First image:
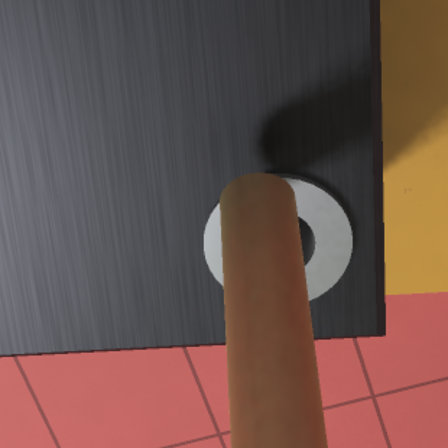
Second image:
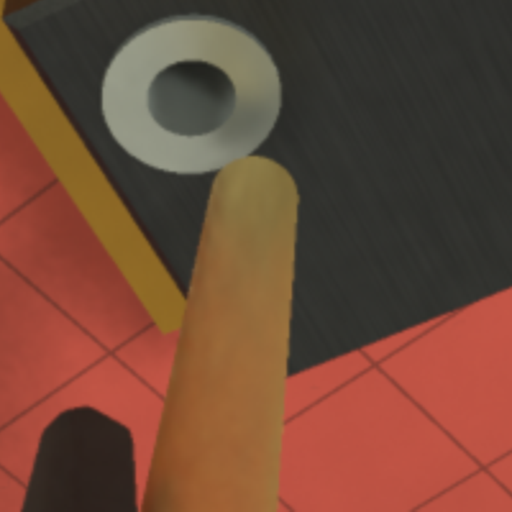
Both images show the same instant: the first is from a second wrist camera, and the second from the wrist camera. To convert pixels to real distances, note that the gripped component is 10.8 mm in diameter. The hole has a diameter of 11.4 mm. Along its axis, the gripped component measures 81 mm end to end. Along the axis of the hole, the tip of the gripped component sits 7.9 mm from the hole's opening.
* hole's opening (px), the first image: [278, 244]
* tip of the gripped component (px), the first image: [257, 201]
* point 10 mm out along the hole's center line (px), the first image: [279, 279]
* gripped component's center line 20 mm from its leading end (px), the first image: [267, 308]
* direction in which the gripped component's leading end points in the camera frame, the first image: [-0.06, -0.61, 0.79]
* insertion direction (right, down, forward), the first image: [-0.01, -0.40, 0.92]
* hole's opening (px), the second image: [191, 98]
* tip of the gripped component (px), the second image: [254, 196]
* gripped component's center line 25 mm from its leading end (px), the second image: [239, 297]
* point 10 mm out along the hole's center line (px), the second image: [195, 143]
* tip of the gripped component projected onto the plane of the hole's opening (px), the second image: [249, 159]
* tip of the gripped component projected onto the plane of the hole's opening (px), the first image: [257, 175]
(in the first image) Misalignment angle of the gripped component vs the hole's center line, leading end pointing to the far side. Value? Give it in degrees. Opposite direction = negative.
-14.5
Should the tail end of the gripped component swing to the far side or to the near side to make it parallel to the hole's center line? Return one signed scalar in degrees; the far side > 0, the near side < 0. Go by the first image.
-14.5
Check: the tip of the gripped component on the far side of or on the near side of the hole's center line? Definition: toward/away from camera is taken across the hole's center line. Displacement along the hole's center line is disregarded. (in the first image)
near side
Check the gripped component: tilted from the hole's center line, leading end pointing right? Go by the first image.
no
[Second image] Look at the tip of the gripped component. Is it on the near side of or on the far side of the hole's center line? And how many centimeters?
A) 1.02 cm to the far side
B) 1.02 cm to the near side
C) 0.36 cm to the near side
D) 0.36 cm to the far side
A
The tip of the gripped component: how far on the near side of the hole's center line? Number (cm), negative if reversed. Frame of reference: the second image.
-1.02
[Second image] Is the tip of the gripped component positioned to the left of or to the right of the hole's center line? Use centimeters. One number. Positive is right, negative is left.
0.65
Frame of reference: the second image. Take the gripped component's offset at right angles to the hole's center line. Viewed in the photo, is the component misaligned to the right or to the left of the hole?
Right
